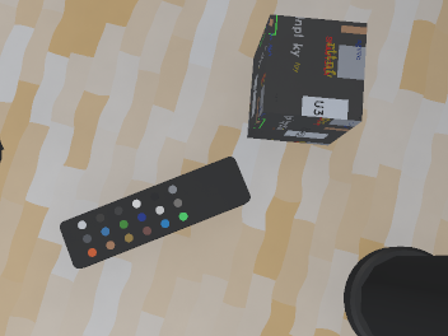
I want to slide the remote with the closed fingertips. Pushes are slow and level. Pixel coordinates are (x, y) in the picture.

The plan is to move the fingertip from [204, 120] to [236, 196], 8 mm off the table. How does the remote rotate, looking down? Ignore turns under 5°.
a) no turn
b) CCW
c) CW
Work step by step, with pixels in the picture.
In the picture, it goes mostly down.
The center of mass is at [155, 212].
The push's line passes right of the center of mass.
Pushing down, right of the center of mass, turns it clockwise.
Answer: c
